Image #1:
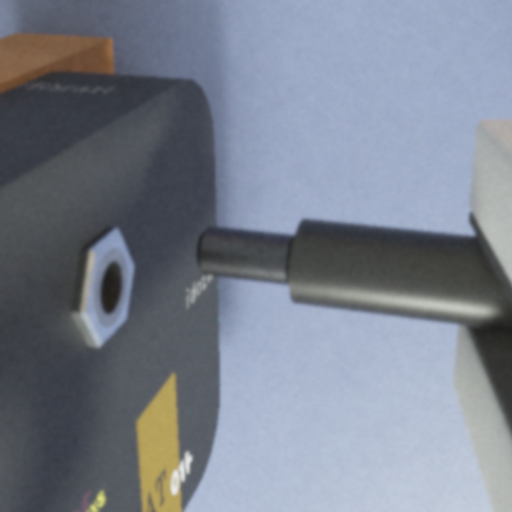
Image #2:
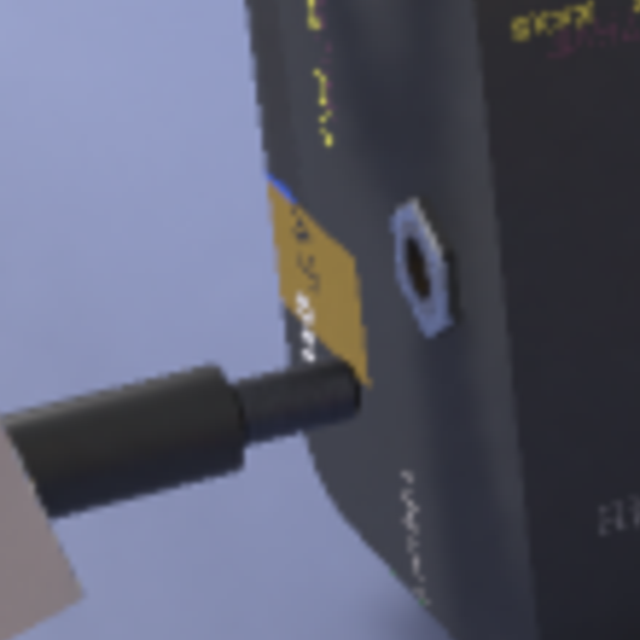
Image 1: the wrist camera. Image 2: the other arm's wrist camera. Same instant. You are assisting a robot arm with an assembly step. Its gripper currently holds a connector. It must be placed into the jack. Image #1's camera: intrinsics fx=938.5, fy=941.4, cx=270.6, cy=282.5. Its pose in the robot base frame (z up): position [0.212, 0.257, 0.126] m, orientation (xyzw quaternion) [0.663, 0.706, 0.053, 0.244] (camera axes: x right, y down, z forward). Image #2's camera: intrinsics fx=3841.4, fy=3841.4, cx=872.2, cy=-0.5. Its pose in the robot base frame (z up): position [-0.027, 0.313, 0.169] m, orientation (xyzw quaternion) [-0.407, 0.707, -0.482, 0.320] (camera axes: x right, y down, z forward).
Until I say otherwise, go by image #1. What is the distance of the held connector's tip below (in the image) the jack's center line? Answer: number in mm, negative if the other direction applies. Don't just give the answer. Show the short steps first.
Tip at x=202, y=249, jack at x=111, y=287
Gap along the axis ≈ 7.3 mm
Pushed straight in, it lands at x=140, y=242
Its miss has a component of 48.2 px up in the image
Scale that way ≈ 9.33 px/mm
Offset = 48.2 / 9.33 = 5.2 mm
Final answer: -5.2
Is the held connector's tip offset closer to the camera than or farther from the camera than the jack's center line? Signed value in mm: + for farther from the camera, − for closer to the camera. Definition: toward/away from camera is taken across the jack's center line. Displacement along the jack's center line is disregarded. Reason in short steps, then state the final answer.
Image #1: tip at x=202, y=249, jack at x=111, y=287
Image #2: tip at x=353, y=385, jack at x=417, y=268
Let g be the gap along the axis, d the offset away from image #1's camera, and s the offset downward in image #1
s ≈ -5.2 mm
In image #1 it looks 9.2 mm out along the axis: 0.91 g + 0.41 d + 0.01 s = 9.2
In image #2 it looks 8.1 mm across the axis (down is positive): 0.65 d - 0.76 s = 8.1
Solving: g = 7.3 mm, d = 6.4 mm
Final answer: 6.4
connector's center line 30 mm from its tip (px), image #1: x=482, y=282
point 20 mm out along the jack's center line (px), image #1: x=297, y=311
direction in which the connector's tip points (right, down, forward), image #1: [-0.96, -0.12, 0.26]
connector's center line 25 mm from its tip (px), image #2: x=57, y=459
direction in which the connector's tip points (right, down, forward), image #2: [0.88, -0.19, 0.42]
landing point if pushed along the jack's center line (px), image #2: x=435, y=364
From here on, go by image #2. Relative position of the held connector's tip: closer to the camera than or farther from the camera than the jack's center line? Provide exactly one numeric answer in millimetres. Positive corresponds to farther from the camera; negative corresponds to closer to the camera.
1.5
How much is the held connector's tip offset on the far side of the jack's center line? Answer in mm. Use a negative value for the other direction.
1.5
